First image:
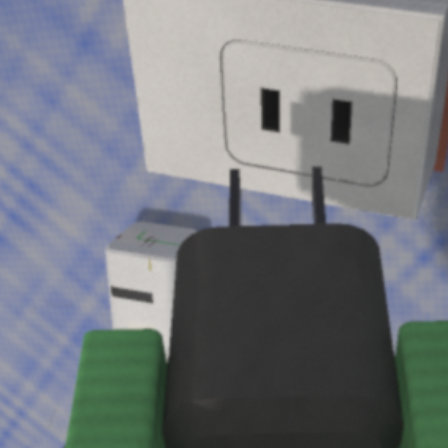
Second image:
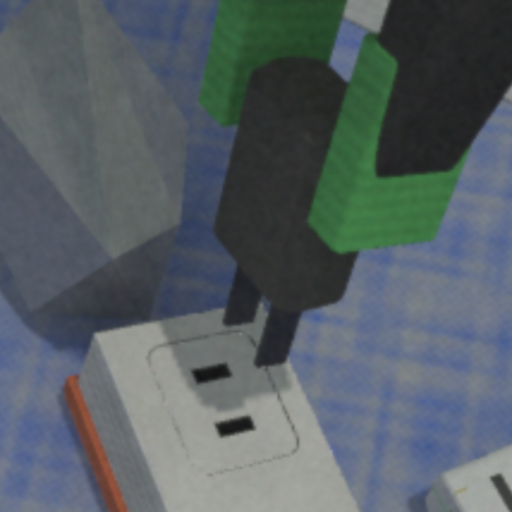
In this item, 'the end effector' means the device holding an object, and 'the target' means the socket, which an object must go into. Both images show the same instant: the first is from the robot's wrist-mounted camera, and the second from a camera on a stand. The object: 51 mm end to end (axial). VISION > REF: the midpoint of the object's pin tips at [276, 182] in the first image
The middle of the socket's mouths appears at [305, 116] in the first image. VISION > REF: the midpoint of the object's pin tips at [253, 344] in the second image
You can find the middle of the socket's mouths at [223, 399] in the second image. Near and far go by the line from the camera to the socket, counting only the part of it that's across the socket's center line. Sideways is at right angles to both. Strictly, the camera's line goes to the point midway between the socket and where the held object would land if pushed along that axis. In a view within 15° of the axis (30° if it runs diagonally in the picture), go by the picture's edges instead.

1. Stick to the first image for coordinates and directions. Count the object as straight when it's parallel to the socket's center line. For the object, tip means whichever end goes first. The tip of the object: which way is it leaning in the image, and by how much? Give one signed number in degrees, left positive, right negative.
19°

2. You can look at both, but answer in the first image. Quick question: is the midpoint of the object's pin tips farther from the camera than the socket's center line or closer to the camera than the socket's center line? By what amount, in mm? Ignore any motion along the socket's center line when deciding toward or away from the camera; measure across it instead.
0 mm

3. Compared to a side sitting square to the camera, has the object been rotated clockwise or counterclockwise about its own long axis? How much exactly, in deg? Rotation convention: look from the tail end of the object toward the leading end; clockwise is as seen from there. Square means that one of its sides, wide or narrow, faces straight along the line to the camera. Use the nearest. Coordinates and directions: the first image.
0 degrees
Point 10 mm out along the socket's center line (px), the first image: [288, 147]
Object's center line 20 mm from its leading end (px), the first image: [278, 272]
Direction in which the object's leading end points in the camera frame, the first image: [-0.02, -0.77, 0.64]
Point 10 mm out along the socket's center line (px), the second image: [237, 374]
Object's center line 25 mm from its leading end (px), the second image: [285, 231]
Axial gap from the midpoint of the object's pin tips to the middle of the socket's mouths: 19 mm
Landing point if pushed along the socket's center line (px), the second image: [223, 395]
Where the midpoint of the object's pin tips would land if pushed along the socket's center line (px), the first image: [310, 119]

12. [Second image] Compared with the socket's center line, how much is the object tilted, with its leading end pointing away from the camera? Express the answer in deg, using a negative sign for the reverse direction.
-16
